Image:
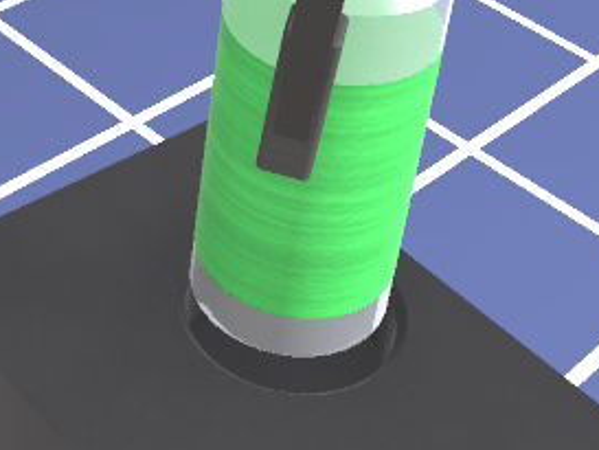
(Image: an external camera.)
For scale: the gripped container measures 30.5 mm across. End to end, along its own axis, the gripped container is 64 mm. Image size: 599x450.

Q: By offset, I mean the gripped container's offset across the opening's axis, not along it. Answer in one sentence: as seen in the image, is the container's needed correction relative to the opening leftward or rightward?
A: Its needed correction is rightward.
